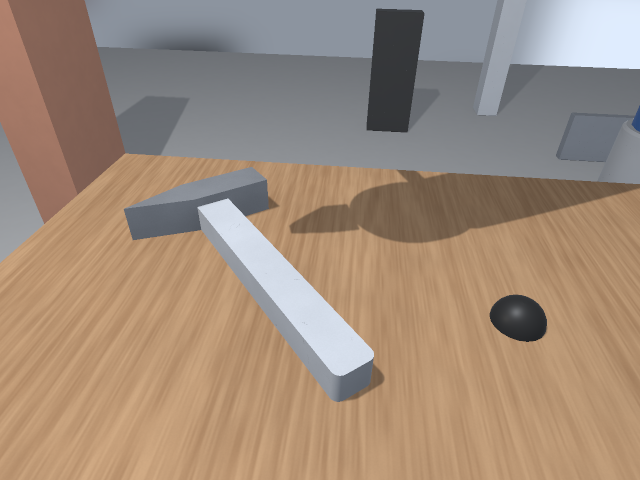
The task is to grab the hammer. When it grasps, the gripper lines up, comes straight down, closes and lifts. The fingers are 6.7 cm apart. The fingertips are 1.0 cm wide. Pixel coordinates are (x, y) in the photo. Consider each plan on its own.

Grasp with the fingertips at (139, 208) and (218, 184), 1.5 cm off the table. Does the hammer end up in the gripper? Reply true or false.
false

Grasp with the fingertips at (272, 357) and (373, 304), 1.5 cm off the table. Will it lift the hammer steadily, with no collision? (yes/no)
no
